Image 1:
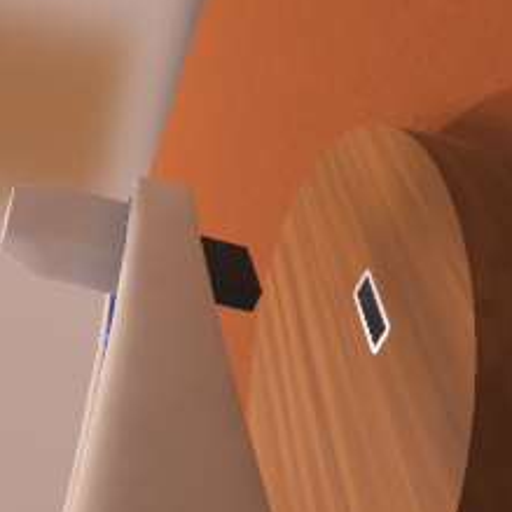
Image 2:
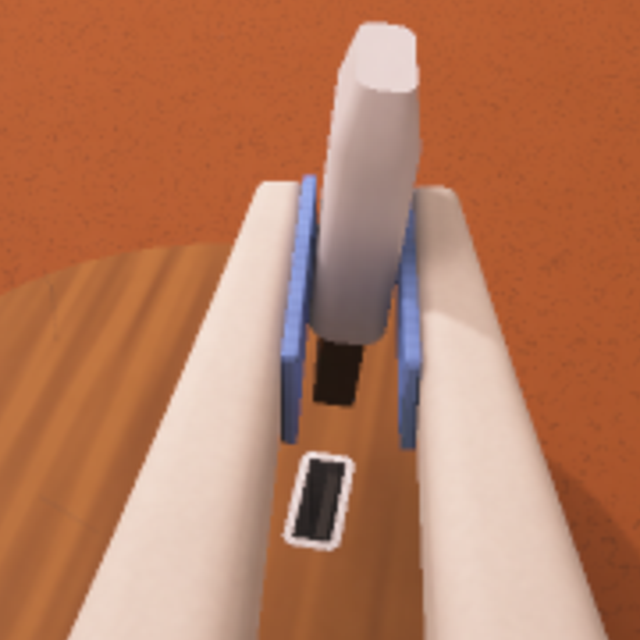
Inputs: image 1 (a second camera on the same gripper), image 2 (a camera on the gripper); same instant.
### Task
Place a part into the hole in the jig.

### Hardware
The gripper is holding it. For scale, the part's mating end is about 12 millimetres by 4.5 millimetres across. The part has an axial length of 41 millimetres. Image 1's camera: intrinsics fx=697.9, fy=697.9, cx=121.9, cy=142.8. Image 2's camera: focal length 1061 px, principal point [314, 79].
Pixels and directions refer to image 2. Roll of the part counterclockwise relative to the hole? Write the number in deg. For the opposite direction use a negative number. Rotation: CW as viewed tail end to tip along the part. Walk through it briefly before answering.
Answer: Across its tip, its midline runs from [315, 363] to [354, 368]
Matched to the hole, that would run from [315, 361] to [354, 369]
So it's rolled about 7° counterclockwise
So: +7

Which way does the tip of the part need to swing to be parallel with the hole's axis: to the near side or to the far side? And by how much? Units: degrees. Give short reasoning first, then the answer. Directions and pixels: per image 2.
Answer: Tip at [335, 365]
30 mm back along its center line: [371, 148]
If it were straight, that would be at [339, 135]
The difference has a component of 10.2 px to the near side
At about 5.15 px/mm, that's 10.2 / 5.15 = 2.0 mm
Its tail end leans asin(2.0 / 30) = 4° that way, so its tip points to the far side
So: Near side, 4 degrees

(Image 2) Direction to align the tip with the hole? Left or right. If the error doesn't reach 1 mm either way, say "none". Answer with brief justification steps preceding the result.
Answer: Tip at [335, 365], hole at [320, 499]
Gap along the axis ≈ 21.3 mm
Pushed straight in, it lands at [332, 499]
Its miss has a component of 12.3 px right
Scale that way ≈ 8.19 px/mm
Offset = 12.3 / 8.19 = 1.5 mm
So: Left

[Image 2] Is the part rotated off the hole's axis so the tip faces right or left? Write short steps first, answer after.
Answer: Tip at [335, 365]
30 mm back along its center line: [371, 148]
If it were straight, that would be at [339, 135]
The difference has a component of 31.2 px right
At about 10.1 px/mm, that's 31.2 / 10.1 = 3.1 mm
Its tail end leans asin(3.1 / 30) = 6° that way, so its tip points left
So: Left

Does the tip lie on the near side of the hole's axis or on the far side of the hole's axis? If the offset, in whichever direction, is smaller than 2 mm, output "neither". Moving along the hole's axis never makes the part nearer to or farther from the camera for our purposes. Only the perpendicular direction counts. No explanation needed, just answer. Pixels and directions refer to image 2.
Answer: neither
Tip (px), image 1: [249, 278]
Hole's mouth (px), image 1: [370, 310]
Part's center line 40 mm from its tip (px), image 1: [10, 218]
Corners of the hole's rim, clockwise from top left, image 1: [367, 274], [386, 328], [374, 348], [356, 293]
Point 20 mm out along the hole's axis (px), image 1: [255, 287]
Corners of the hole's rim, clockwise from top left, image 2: [310, 458], [346, 463], [330, 543], [291, 537]
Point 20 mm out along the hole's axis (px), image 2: [321, 374]
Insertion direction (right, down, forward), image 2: [-0.01, 0.89, 0.46]
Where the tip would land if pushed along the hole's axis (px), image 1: [374, 302]

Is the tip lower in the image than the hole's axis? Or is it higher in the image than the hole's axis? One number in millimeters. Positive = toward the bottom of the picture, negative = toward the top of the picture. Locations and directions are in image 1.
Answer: -1.3

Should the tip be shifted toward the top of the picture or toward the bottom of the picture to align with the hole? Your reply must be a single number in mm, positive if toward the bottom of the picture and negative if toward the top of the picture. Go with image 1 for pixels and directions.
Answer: +1.3
